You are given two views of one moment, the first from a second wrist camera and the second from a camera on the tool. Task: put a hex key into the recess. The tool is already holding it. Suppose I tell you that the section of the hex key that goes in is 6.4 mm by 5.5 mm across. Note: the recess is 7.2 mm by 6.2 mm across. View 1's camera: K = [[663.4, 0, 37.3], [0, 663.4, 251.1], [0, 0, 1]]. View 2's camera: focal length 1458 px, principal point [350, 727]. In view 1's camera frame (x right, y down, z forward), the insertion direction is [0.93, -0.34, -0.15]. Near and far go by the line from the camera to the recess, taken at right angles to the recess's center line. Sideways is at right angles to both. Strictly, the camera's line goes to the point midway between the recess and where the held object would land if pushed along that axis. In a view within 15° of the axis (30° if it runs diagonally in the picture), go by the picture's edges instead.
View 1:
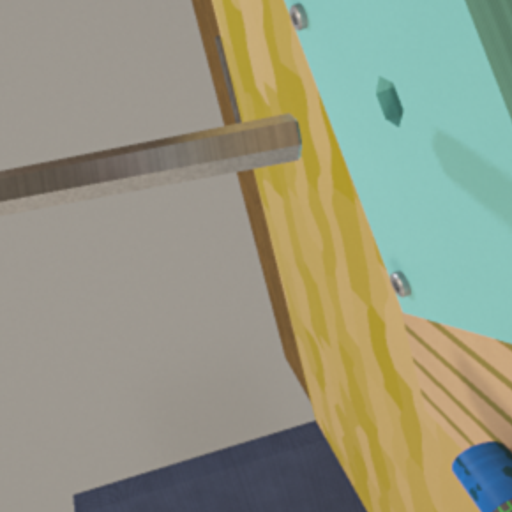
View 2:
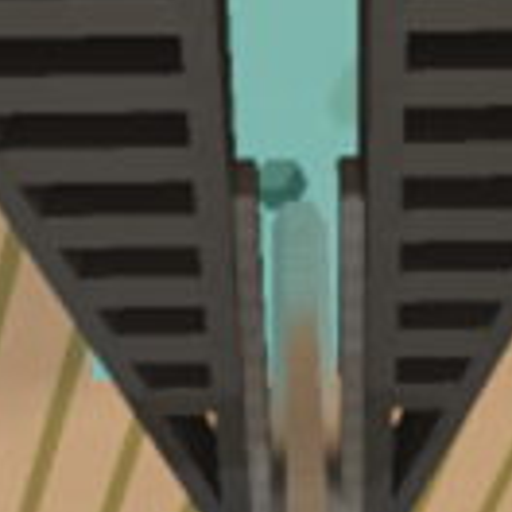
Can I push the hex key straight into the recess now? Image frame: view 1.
No. Tilt the hex key's tail end 10° toward the bottom of the picture and 2° to the near side, pivoting on its tip. Twist it 3° clockwise, as seen from its tail end. Then push it straight in.
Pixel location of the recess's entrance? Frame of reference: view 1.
[389, 101]
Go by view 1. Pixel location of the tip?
[296, 136]
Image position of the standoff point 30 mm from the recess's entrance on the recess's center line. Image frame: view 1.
[164, 185]
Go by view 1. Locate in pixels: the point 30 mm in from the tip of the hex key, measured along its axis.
[72, 179]
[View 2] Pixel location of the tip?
[299, 223]
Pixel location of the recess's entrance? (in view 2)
[280, 185]
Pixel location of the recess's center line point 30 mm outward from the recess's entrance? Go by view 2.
[331, 286]
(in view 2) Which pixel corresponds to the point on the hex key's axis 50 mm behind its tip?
[305, 450]
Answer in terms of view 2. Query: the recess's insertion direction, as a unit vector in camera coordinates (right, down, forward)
[-0.21, -0.63, 0.74]
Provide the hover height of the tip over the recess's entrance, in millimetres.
12.0 mm
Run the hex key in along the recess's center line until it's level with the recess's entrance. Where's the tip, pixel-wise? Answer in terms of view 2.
[280, 185]
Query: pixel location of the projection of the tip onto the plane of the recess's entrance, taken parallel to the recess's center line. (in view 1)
[388, 101]
